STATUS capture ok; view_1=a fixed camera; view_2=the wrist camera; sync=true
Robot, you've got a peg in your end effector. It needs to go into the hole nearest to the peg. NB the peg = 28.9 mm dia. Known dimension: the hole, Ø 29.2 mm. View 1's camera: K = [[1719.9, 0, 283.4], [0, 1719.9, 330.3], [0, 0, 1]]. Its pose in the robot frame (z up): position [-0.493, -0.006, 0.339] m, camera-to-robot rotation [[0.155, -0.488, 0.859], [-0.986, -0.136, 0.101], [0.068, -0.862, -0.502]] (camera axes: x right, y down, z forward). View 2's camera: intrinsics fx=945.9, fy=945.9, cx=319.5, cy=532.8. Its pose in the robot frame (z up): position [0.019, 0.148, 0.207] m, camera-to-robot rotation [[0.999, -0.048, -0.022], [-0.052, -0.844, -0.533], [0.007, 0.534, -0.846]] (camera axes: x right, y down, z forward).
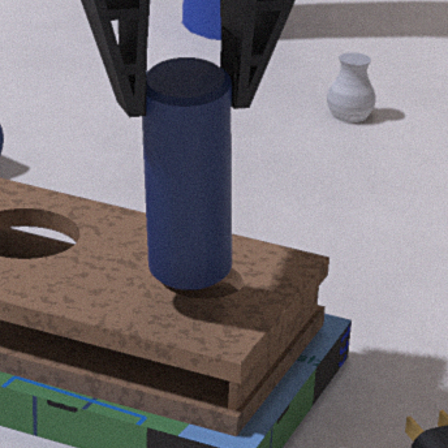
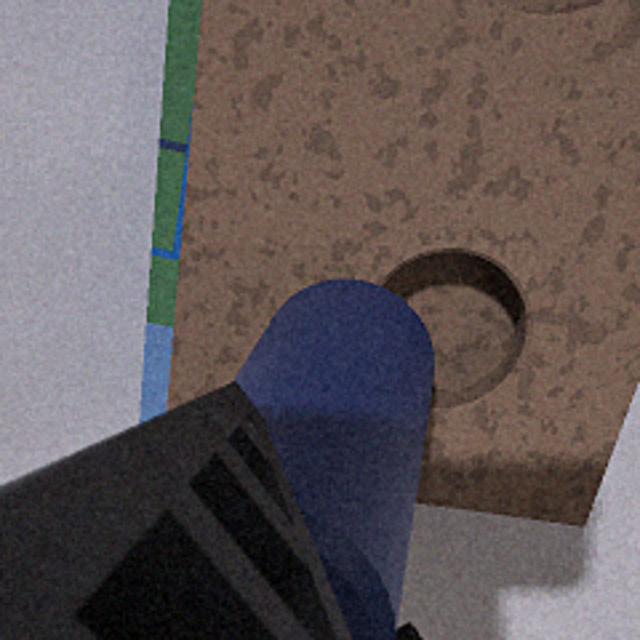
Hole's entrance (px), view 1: (202, 277)
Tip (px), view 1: (190, 267)
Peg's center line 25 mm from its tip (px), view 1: (188, 208)
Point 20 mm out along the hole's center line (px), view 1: (204, 227)
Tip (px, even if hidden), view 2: (348, 361)
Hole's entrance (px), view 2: (445, 335)
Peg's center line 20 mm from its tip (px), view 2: (331, 409)
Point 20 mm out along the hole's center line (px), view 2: (460, 379)
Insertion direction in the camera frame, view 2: [-0.01, -0.53, 0.85]
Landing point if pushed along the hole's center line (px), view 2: (346, 334)
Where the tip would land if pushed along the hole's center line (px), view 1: (188, 300)
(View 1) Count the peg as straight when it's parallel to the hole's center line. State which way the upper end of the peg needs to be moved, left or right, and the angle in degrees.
Right, 3 degrees
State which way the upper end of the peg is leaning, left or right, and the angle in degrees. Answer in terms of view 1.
Left, 3 degrees
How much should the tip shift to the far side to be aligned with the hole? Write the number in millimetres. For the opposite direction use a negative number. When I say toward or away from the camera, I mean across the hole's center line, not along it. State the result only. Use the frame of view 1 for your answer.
17
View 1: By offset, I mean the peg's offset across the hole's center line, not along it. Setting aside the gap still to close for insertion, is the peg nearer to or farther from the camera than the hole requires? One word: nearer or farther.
nearer
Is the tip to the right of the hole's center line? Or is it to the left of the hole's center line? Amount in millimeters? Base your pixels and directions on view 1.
4 mm left
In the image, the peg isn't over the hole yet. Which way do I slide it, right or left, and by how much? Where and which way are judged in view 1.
Right, 4 mm
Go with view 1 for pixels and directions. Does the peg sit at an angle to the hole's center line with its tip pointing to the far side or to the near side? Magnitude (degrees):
9° to the far side
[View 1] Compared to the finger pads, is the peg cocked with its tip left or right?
Right
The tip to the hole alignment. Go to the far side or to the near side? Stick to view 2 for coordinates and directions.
Far side
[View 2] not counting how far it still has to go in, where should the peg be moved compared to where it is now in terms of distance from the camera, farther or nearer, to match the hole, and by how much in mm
farther, 5 mm
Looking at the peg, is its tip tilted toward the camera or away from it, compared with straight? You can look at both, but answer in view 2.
away
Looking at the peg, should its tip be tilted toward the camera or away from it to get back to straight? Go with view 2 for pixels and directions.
toward
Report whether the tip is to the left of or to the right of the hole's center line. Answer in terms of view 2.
Left
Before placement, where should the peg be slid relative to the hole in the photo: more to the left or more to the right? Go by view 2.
It should be slid more to the right.
